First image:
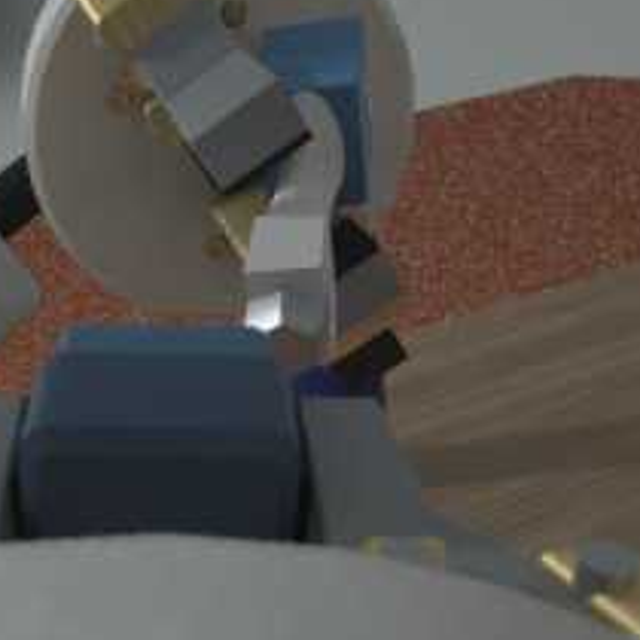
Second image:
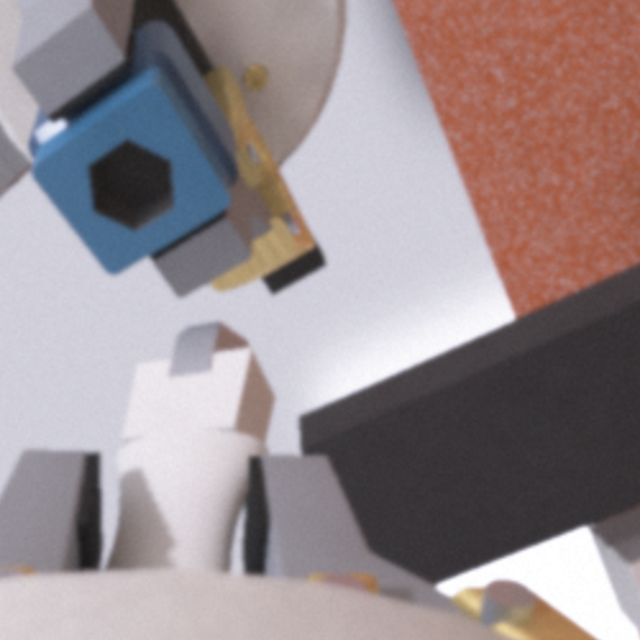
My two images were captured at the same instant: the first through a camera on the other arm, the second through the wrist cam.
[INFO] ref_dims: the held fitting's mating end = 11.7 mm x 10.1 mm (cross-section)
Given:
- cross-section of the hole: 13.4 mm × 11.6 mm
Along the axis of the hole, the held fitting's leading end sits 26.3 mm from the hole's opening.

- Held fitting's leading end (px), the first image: (285, 351)
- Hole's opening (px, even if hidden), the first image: (164, 423)
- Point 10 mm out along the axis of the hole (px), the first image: (166, 378)
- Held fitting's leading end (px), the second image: (214, 344)
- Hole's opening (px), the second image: (131, 187)
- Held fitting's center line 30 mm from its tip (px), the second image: (173, 535)
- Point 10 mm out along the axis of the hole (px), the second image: (128, 218)
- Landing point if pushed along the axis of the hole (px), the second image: (211, 249)
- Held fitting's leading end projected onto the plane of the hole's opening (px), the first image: (301, 462)
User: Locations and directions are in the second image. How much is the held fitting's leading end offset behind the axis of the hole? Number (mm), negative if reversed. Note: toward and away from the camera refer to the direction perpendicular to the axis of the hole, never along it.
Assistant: 9.5
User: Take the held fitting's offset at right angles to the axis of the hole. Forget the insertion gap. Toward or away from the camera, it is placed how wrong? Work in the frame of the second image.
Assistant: Too far away from the camera
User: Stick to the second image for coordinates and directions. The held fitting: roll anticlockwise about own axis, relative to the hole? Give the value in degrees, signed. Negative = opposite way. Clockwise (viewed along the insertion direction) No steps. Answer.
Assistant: -11
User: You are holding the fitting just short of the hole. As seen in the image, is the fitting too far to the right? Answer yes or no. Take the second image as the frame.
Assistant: Yes
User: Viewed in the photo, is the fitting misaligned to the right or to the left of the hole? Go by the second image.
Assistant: Right
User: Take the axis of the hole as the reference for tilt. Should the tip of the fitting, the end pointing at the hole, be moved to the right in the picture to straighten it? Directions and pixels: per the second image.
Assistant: No
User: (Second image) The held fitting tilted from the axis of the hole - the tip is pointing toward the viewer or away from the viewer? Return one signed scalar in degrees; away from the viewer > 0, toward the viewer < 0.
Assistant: -16
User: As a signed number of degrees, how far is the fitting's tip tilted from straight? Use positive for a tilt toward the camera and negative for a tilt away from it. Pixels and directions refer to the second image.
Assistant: +16°
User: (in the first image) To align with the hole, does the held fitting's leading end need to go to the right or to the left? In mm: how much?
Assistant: Left, 14.3 mm
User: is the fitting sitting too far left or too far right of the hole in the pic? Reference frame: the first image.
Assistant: too far right
